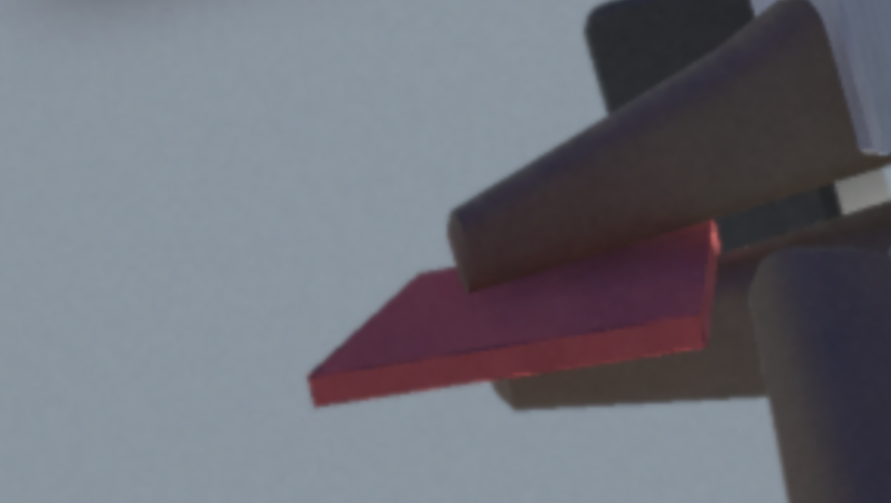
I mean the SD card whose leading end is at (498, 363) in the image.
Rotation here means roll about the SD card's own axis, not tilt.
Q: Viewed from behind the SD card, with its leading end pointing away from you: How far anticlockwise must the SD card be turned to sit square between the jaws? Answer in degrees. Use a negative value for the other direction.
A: -4
